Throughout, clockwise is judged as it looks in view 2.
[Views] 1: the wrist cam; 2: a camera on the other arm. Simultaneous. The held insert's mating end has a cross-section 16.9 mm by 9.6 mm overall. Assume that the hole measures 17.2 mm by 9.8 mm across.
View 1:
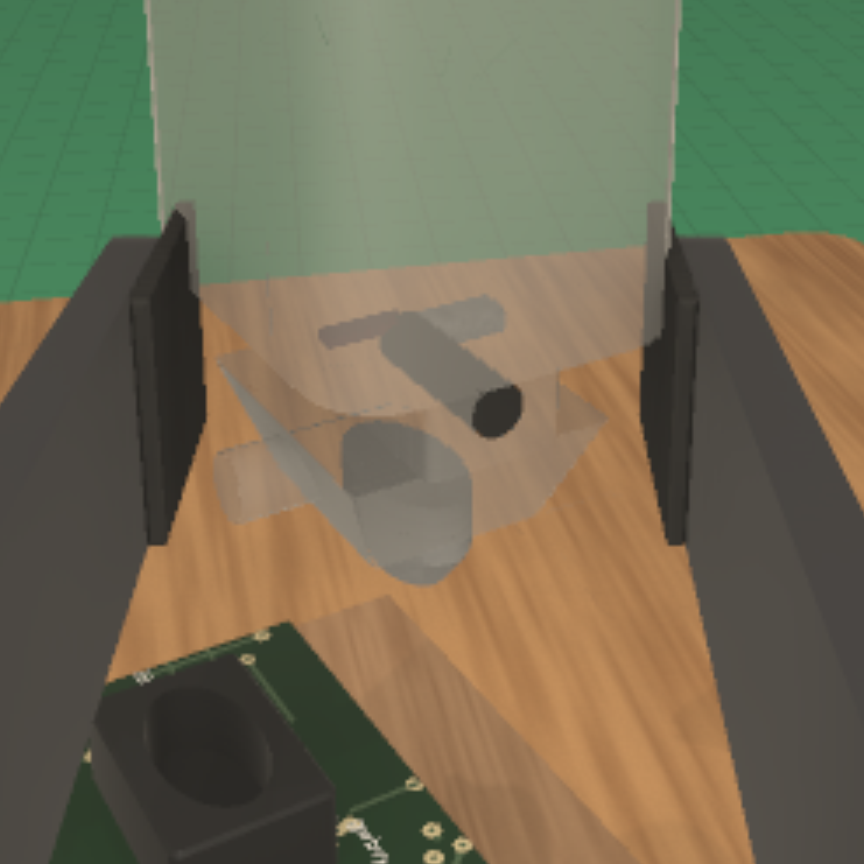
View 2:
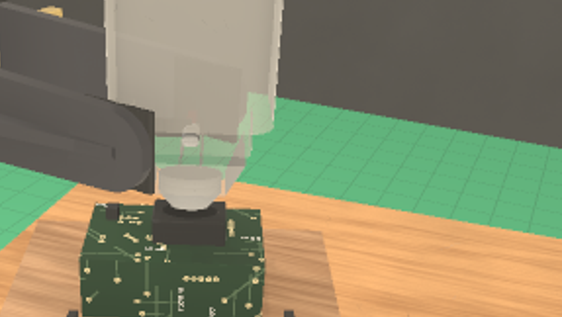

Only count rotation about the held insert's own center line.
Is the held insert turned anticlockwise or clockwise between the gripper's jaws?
anticlockwise
